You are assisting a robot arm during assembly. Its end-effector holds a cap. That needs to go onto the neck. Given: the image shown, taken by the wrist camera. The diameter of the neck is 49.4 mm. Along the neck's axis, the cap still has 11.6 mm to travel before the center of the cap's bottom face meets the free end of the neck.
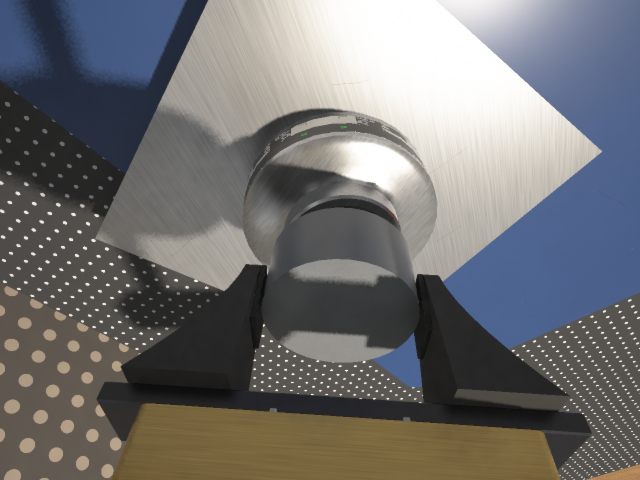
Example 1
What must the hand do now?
Tilt the cap's back end 6 degrees to the right, pivoting on its leading end. Shift the cap 2 mm to the right and 1 mm further from the camera. Then guide it straight on.
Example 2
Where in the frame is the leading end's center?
x=340, y=263
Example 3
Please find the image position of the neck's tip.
x=343, y=245
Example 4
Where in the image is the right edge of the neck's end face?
x=399, y=237
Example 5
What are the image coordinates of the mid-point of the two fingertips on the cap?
x=340, y=284
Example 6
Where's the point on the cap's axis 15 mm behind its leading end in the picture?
x=340, y=290
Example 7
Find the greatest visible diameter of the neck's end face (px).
114
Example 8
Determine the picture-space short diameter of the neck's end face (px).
85
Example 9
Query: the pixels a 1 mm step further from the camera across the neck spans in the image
1.8
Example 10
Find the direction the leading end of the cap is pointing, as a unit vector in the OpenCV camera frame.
[0.06, -0.65, 0.76]
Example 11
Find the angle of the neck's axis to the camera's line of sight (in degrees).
41
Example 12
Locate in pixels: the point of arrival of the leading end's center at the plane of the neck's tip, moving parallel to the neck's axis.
x=338, y=244
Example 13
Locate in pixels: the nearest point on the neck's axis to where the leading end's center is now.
x=345, y=264
